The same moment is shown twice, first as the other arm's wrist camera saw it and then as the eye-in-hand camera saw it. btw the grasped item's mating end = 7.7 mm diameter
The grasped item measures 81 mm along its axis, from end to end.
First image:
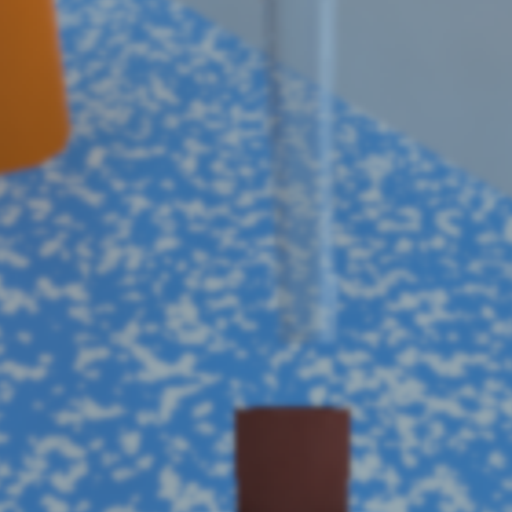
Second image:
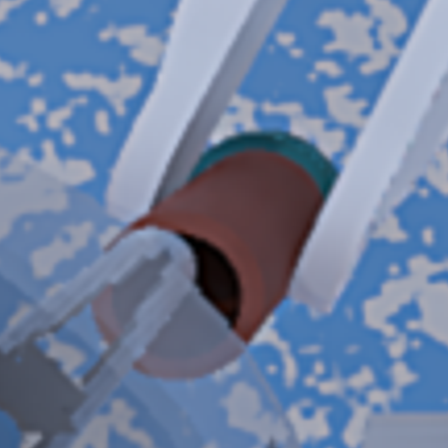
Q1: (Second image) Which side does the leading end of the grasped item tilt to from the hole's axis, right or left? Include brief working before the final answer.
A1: Leading end at (151, 269)
30 mm back along its center line: (45, 377)
If it were straight, that would be at (26, 377)
The difference has a component of 19.2 px right
At about 17.55 px/mm, that's 19.2 / 17.55 = 1.1 mm
Its tail end leans asin(1.1 / 30) = 2° that way, so its leading end points left
Answer: Left

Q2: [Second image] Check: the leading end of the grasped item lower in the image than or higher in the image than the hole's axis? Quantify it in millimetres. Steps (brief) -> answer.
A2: Leading end at (151, 269), hole at (177, 296)
Gap along the axis ≈ 7.2 mm
Pushed straight in, it lands at (174, 250)
Its miss has a component of 45.8 px up in the image
Scale that way ≈ 12.75 px/mm
Offset = 45.8 / 12.75 = 3.6 mm
Answer: Higher, 3.6 mm
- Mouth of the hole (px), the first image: (292, 408)
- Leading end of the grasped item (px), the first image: (307, 342)
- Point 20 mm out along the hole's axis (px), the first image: (292, 223)
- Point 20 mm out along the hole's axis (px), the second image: (108, 362)
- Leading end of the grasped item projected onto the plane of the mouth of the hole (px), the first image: (307, 409)
